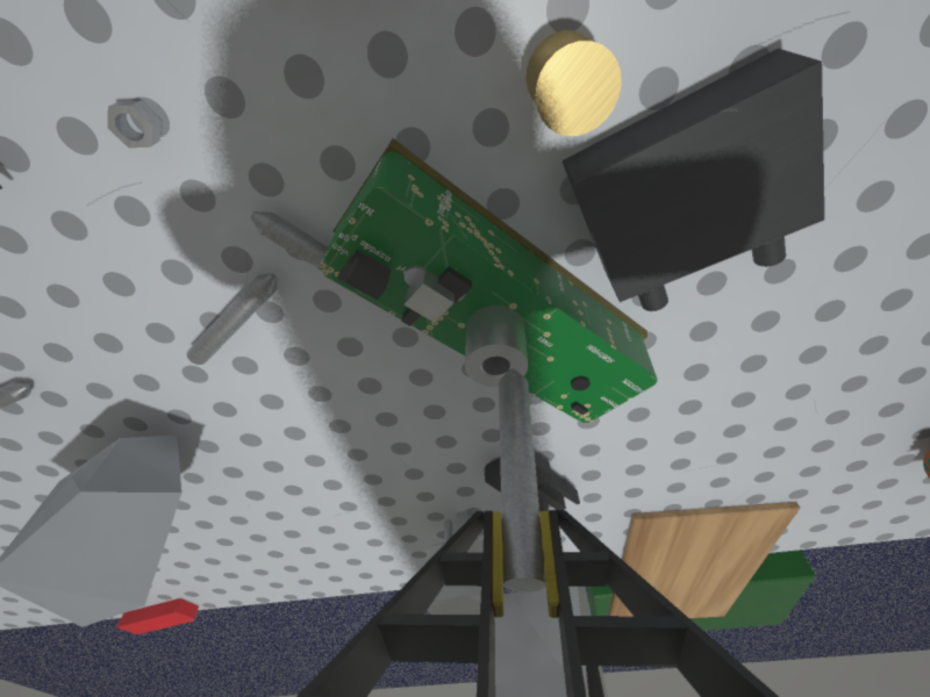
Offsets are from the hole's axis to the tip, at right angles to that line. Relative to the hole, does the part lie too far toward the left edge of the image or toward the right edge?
It lies too far toward the right edge.

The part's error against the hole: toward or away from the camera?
Toward

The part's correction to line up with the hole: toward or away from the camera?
Away
